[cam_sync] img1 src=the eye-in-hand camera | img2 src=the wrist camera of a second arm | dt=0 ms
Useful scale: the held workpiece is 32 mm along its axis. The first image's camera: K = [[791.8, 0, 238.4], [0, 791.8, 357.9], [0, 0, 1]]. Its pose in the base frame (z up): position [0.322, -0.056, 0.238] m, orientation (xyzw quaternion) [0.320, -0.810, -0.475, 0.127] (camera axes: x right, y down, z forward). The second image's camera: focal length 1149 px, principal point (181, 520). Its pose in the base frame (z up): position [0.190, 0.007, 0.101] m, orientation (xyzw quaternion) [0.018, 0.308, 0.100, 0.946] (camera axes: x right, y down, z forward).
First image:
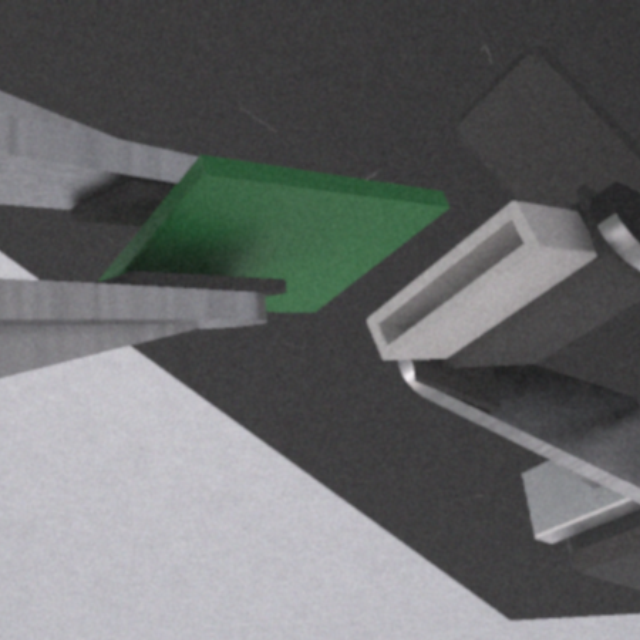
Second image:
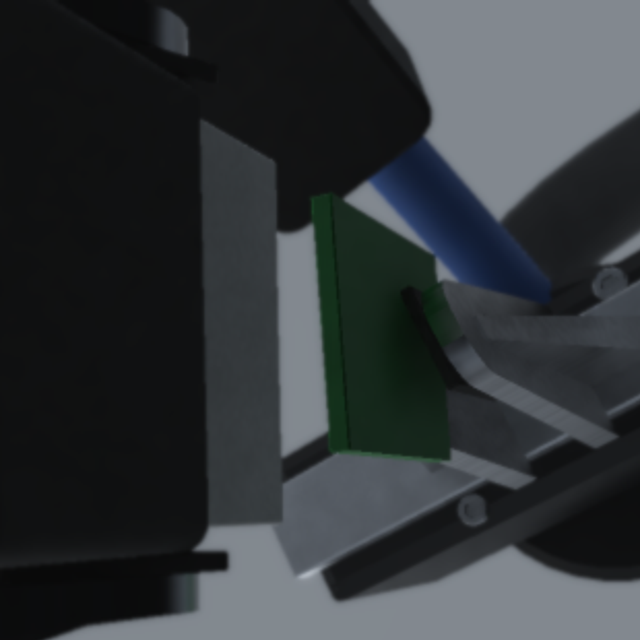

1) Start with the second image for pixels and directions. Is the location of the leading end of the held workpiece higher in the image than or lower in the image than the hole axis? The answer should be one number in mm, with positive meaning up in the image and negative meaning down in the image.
4.0
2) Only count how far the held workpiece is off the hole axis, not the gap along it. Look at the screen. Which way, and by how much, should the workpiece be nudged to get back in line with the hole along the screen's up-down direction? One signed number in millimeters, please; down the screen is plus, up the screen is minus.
+4.0 mm
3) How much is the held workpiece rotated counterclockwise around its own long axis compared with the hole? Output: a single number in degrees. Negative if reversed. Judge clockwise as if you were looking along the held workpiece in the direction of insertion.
-3
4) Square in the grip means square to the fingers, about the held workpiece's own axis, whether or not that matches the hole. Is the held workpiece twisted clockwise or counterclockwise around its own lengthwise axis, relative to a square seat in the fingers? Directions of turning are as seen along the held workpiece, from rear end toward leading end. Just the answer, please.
counterclockwise
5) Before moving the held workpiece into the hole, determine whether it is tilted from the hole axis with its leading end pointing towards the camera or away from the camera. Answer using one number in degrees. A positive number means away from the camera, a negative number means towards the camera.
0
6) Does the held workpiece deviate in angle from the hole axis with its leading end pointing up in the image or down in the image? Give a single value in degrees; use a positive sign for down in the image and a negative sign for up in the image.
0
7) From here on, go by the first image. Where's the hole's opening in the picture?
(443, 287)
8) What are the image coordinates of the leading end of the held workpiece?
(374, 257)
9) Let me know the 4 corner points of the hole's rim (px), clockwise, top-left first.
(377, 323), (510, 218), (523, 243), (386, 345)
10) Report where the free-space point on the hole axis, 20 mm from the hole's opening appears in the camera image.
(335, 281)
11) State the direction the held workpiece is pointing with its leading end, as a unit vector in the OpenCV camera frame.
[0.80, -0.03, 0.60]
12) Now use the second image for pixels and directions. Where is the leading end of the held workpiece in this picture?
(330, 322)
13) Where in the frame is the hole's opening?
(239, 346)
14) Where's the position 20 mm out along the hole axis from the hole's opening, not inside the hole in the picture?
(335, 369)
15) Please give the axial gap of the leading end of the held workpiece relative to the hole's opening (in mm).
16.4 mm
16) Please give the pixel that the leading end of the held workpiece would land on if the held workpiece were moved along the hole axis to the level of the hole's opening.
(250, 296)
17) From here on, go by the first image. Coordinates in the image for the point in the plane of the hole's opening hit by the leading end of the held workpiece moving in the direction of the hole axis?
(461, 264)
